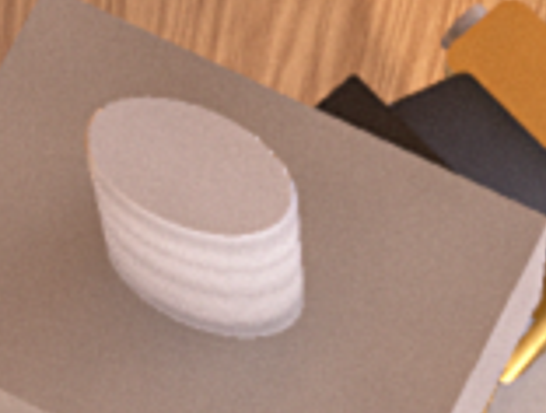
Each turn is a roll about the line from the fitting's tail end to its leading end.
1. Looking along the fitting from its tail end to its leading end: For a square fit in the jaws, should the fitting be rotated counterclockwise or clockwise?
counterclockwise
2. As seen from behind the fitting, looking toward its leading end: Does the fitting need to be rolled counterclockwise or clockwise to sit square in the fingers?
counterclockwise
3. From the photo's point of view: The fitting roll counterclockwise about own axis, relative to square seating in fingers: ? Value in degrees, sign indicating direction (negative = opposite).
+20
